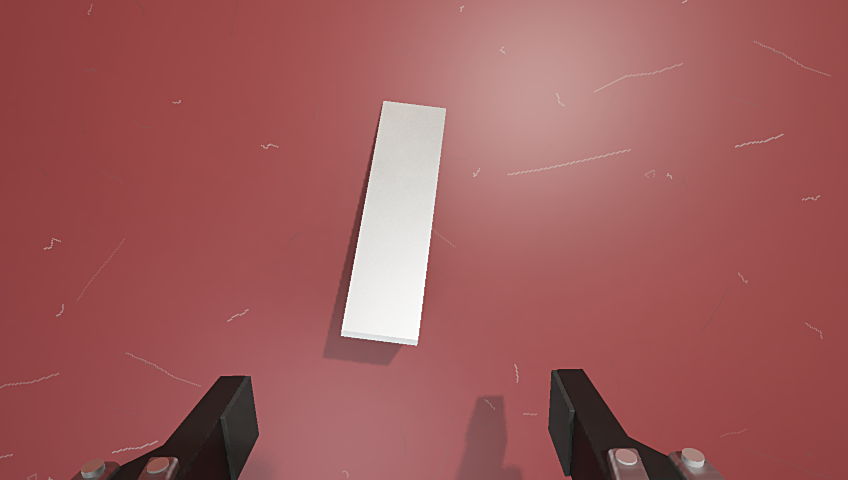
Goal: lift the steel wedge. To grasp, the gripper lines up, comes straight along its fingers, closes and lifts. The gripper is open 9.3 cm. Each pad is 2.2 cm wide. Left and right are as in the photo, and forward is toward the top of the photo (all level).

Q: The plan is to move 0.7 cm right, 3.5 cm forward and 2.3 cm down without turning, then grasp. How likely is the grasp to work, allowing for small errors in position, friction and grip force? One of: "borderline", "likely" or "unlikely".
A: borderline
